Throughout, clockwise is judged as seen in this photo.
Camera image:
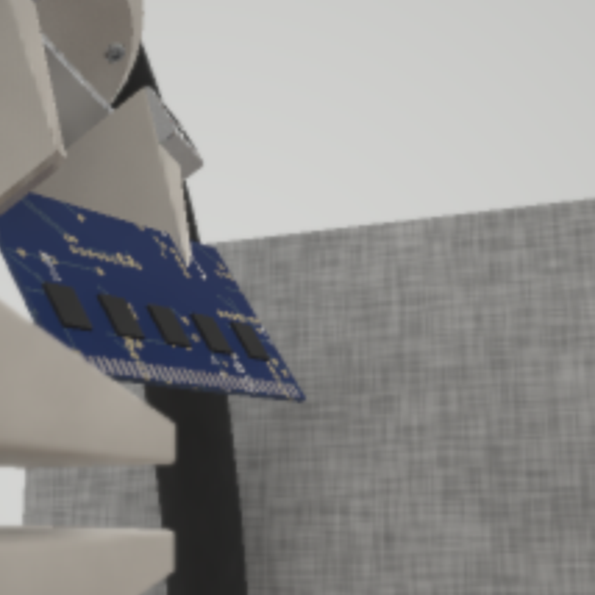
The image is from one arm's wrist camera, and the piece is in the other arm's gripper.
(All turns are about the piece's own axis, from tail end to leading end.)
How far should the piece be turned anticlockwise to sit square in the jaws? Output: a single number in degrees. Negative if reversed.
-18
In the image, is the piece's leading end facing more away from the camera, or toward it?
toward
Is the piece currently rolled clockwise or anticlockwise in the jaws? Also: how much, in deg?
anticlockwise, 18°
